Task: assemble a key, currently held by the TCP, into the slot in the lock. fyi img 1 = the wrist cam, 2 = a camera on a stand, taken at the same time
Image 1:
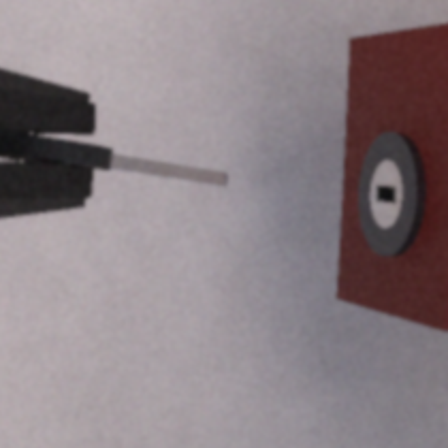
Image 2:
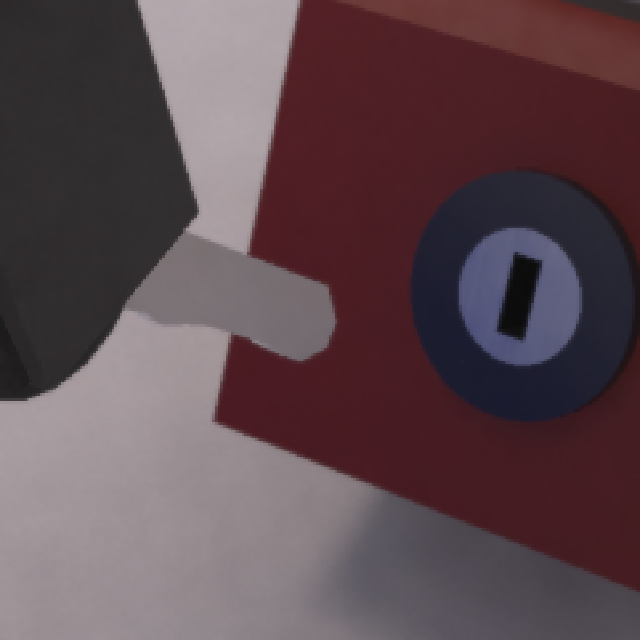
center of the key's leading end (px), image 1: (224,180)
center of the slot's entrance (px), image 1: (386,194)
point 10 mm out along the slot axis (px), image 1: (341,192)
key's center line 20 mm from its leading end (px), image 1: (136,166)
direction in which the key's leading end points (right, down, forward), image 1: [0.83, 0.11, 0.55]
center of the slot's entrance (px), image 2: (519,296)
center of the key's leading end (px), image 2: (319,330)
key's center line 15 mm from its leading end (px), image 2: (222,295)
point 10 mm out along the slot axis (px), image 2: (470,307)
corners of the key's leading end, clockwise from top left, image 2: (313,314), (335,322), (326,347), (304,338)
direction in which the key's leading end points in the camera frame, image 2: [0.49, 0.22, 0.84]
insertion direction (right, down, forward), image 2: [0.49, -0.08, 0.87]
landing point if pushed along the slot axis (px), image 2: (507,291)
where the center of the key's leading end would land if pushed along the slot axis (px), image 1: (386,187)
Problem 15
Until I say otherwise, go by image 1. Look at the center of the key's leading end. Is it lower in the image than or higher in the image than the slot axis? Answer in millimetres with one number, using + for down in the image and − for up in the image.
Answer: -1.4
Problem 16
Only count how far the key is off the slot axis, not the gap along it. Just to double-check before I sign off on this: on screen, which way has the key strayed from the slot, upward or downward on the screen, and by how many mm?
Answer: Upward, 1.4 mm
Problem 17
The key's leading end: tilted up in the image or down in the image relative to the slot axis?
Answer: down
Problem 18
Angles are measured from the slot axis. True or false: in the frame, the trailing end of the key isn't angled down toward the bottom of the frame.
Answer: True
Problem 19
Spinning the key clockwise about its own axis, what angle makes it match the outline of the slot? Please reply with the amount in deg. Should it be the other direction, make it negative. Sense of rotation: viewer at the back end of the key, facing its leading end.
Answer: 1.1
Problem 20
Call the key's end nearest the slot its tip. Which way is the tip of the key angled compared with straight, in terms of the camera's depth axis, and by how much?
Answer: Away from the camera, 16.7°
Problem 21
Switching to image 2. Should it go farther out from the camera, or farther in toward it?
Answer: Farther in toward the camera, 1.2 mm.
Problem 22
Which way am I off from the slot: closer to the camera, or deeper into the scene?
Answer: Deeper into the scene.
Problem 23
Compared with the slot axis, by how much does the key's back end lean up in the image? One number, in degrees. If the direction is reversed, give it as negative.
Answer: 17.3
